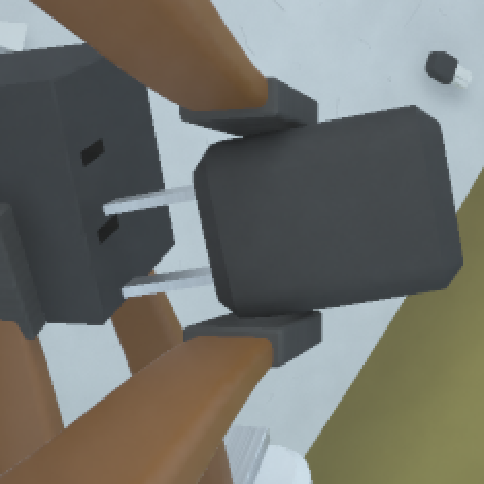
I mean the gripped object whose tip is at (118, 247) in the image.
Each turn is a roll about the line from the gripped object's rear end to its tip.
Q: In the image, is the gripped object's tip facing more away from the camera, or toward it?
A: Away
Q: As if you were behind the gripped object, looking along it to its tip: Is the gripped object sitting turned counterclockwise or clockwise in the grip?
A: Counterclockwise
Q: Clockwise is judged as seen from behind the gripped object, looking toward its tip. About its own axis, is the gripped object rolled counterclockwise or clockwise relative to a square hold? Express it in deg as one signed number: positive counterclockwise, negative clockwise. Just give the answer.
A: 11
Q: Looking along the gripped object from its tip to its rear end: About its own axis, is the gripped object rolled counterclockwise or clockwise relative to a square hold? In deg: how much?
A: 11° clockwise
